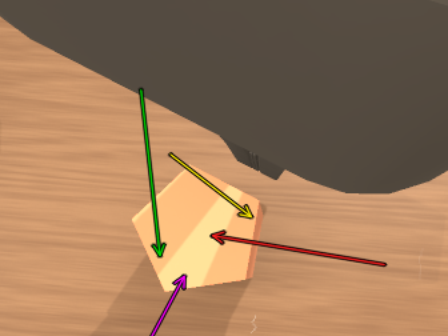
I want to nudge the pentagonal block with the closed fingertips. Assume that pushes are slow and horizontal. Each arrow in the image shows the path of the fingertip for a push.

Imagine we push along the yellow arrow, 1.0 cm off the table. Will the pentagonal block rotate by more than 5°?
Yes
